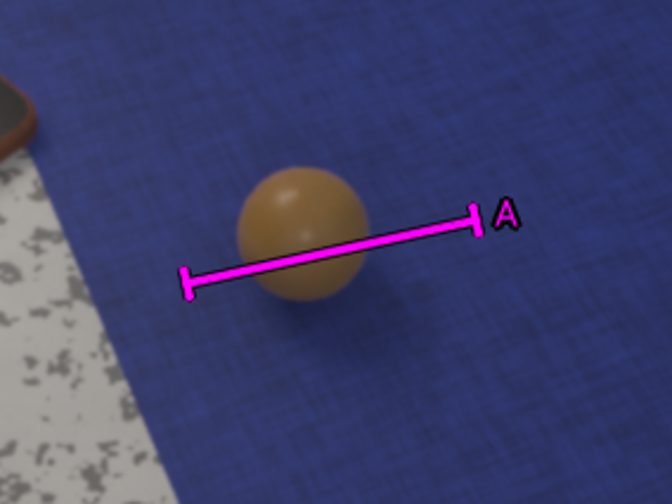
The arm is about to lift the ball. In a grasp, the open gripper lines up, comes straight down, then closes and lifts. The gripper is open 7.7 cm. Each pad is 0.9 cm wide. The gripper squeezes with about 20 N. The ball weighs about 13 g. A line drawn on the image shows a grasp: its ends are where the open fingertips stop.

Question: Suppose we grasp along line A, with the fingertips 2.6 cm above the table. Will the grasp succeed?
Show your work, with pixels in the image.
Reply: Open fingertips: (186, 283) and (475, 220)
Way in: clear.
The fingers overlap it by 0.6 cm from their tips.
They meet a corner or a slope.
That's too steep for friction to hold.
Answer: No
